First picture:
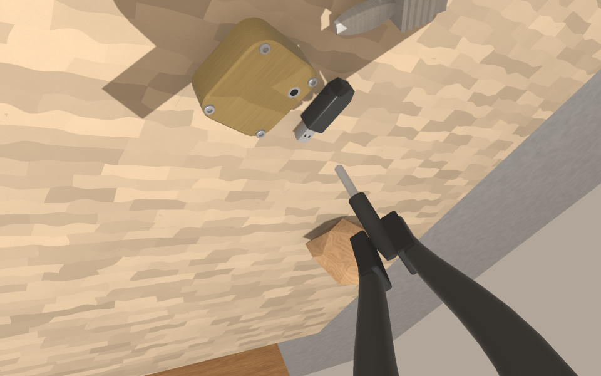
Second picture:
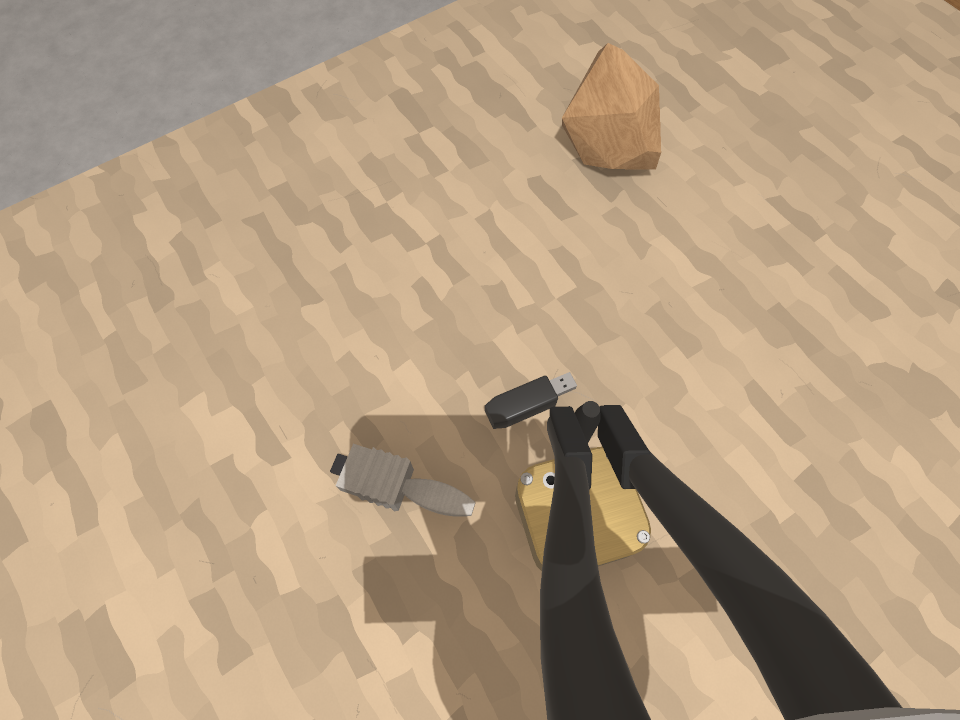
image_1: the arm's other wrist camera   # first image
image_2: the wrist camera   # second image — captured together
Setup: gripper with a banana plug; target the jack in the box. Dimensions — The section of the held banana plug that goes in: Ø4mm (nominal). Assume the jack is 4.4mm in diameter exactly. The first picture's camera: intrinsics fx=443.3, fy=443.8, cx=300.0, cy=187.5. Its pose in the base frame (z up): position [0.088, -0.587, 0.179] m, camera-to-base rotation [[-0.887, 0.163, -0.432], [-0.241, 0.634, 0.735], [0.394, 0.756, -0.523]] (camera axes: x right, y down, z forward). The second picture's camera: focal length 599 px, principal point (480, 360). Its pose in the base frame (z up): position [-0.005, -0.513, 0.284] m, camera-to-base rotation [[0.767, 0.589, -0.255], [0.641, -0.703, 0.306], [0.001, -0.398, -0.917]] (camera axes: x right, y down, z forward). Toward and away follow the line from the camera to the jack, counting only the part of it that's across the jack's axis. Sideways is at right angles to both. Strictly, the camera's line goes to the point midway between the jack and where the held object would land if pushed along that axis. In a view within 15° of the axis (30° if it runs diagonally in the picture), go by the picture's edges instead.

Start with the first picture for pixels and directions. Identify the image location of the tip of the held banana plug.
(337, 167)
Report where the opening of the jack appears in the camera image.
(294, 92)
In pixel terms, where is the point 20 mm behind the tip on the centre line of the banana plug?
(358, 201)
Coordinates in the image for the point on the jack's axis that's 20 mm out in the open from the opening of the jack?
(309, 118)
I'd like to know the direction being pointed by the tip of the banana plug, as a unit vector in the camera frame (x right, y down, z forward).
[-0.40, -0.76, 0.50]
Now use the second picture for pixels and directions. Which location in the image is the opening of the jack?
(550, 480)
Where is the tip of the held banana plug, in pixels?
(568, 455)
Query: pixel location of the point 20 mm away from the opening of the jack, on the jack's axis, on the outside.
(556, 469)
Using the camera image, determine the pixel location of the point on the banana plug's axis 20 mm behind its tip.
(576, 438)
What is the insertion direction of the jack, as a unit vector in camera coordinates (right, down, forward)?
[0.00, 0.40, 0.92]
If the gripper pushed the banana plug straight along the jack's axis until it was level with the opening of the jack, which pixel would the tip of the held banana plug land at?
(551, 486)
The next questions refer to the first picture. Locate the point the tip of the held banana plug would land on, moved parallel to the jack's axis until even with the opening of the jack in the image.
(291, 89)
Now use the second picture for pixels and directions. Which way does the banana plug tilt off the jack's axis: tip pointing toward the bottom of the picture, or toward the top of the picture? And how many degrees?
1° down
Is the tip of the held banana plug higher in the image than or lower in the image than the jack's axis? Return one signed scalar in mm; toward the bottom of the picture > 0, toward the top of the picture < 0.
2.7
